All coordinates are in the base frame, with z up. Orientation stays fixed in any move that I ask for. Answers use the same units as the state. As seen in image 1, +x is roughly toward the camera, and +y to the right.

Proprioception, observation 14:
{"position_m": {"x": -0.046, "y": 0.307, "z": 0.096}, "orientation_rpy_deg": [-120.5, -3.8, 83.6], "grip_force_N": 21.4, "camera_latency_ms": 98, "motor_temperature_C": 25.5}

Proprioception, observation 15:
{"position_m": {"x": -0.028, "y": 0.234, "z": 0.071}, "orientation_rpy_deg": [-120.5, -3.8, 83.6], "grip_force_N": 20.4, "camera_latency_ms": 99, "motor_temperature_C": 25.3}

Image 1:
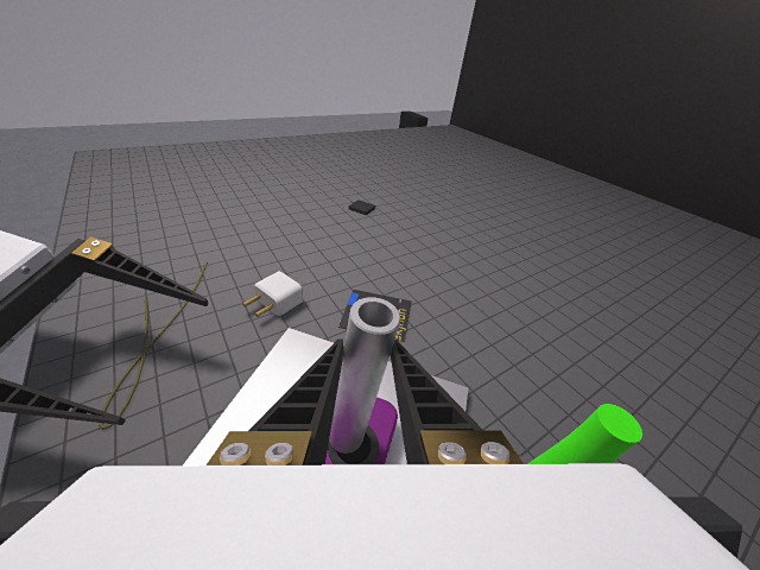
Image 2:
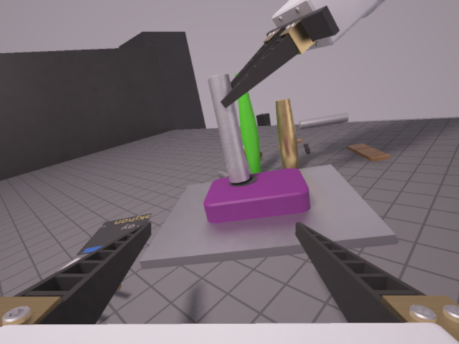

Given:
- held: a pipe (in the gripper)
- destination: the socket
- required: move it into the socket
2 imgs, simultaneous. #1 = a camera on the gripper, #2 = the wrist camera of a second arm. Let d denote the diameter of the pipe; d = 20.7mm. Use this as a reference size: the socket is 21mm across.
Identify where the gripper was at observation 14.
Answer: {"x": -0.046, "y": 0.307, "z": 0.096}
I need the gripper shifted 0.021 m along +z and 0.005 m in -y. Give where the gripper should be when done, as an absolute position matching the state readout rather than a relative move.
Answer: {"x": -0.028, "y": 0.229, "z": 0.092}
